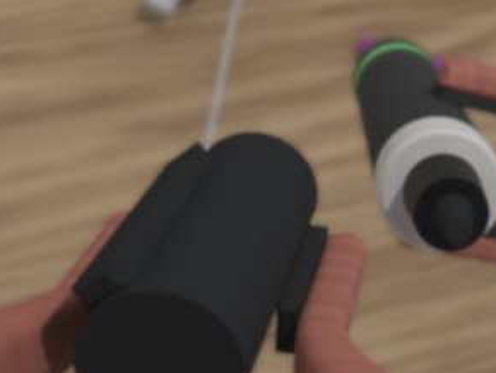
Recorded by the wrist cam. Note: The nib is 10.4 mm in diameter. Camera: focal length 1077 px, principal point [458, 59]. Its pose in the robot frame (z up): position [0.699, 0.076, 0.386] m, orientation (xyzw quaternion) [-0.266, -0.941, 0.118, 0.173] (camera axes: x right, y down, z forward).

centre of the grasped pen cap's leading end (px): [256, 189]
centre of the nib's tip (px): [459, 231]
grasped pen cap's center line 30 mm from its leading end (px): [177, 336]
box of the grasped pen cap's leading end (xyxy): [193, 130, 318, 246]
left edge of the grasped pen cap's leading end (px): [194, 194]
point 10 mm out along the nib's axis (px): [471, 261]
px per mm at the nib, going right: 8.6
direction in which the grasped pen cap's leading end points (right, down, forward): [0.04, -0.29, 0.95]
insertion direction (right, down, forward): [-0.13, -0.16, 0.98]
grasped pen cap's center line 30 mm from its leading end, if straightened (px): [238, 291]
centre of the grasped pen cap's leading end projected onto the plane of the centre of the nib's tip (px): [256, 185]

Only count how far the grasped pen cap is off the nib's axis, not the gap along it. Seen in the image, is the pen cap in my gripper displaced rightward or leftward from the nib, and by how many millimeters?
Leftward, 21.8 mm

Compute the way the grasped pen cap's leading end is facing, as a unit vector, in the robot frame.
[-0.54, -0.35, -0.77]

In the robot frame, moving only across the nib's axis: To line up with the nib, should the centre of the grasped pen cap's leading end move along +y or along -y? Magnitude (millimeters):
+y, 16.5 mm

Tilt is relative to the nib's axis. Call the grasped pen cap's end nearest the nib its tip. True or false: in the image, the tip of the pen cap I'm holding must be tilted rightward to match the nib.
False

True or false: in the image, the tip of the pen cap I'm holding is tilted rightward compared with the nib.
True

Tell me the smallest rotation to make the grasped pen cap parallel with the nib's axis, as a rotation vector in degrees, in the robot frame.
[3, -12, 4]

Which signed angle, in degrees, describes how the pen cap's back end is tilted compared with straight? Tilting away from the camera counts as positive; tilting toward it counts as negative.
+6°

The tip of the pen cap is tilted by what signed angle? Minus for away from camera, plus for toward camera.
+6°

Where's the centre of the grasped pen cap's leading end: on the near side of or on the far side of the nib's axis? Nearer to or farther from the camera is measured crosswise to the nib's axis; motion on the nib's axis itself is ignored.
near side

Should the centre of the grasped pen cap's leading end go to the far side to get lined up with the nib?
yes
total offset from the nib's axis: 23.7 mm
